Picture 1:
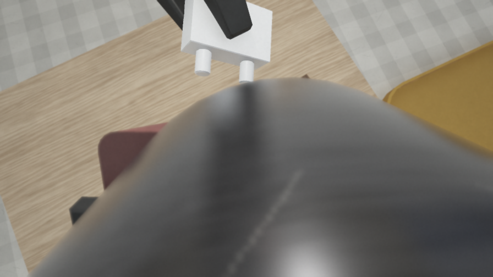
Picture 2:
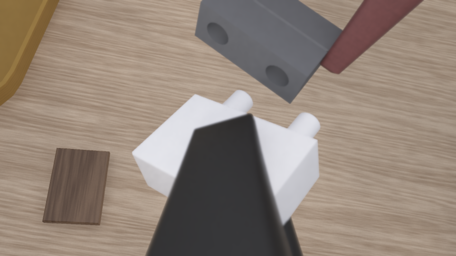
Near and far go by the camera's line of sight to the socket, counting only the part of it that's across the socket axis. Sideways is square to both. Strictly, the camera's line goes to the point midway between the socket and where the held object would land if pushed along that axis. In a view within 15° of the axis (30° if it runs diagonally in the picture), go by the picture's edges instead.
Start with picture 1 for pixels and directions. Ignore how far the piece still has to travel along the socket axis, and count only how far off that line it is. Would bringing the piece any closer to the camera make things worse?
No
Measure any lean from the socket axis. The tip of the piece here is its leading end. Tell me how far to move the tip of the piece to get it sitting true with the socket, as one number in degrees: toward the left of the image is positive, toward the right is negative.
-2°
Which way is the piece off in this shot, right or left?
It's off to the left.
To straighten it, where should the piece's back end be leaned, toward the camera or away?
It should be leaned away from the camera.
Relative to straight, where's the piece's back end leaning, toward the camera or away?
It's leaning toward the camera.
